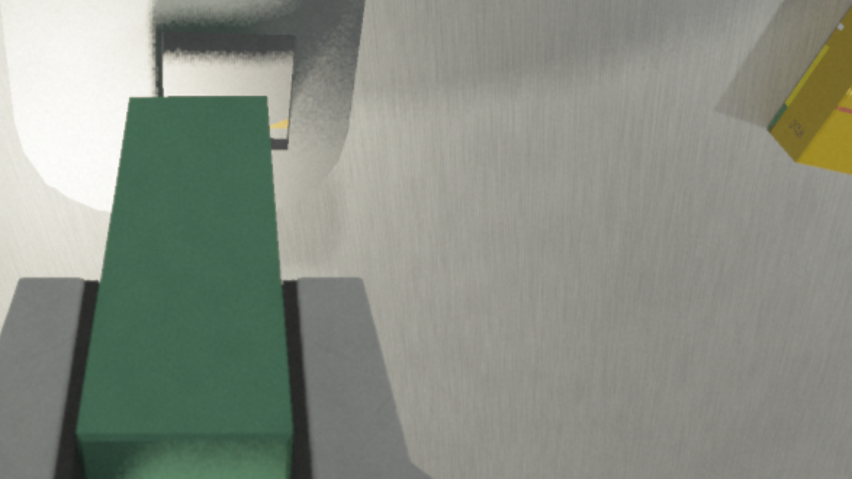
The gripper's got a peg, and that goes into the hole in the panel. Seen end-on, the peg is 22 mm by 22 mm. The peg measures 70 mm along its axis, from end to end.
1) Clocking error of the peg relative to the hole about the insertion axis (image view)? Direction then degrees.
CCW 2 deg
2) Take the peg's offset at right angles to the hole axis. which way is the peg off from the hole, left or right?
left
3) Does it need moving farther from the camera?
No.
